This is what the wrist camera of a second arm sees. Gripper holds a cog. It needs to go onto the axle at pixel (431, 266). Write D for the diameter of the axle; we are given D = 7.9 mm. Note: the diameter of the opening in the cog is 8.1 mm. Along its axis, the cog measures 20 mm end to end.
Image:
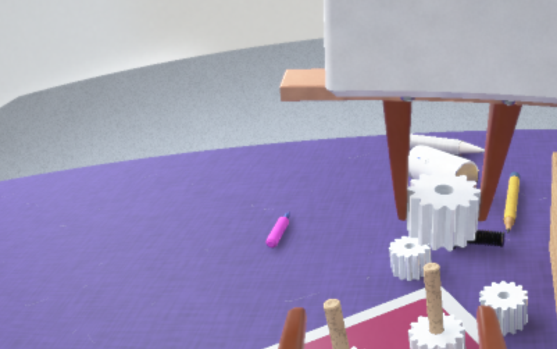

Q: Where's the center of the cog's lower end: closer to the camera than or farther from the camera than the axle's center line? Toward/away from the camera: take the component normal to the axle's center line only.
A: closer
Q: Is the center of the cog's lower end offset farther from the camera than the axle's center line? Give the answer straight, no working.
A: no
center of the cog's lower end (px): [441, 229]
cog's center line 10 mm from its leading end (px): [442, 209]
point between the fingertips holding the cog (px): [442, 217]
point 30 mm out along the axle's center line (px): [426, 211]
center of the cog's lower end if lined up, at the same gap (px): [426, 207]
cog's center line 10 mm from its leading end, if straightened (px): [440, 208]
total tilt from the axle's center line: 9°
